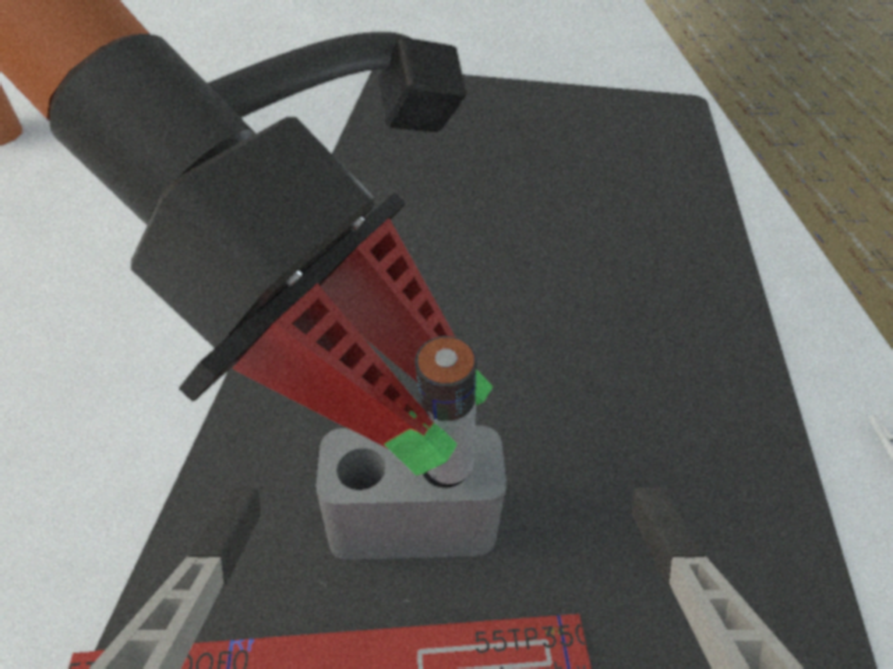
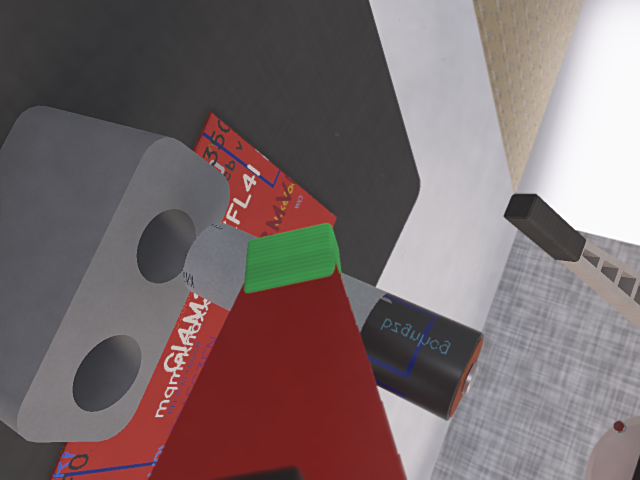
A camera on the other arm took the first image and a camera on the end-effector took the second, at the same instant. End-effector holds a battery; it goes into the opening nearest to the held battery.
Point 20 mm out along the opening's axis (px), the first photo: (446,437)
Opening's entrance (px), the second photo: (167,246)
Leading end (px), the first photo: (449,461)

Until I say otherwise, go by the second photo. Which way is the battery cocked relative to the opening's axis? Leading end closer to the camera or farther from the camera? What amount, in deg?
Closer, 5°

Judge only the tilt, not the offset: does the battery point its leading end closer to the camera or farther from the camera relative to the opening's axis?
Closer
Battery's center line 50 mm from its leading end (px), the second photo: (396,344)
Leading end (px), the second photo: (209,257)

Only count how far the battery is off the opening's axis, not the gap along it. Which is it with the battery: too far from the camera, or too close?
Too far from the camera, 3.8 mm.

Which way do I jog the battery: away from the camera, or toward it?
toward
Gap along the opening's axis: 1.00 cm
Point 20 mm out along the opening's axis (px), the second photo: (230,270)
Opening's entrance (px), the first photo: (444,466)
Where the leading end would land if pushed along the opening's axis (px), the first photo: (448,475)
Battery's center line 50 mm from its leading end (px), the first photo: (447,387)
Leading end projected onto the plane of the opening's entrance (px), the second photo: (179,246)
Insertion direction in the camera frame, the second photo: [-0.84, -0.27, 0.47]
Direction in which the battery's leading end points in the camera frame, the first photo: [0.02, 0.62, 0.79]

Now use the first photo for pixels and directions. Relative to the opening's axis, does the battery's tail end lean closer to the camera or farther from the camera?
Closer

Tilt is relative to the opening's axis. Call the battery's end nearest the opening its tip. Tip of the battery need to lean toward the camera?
Yes
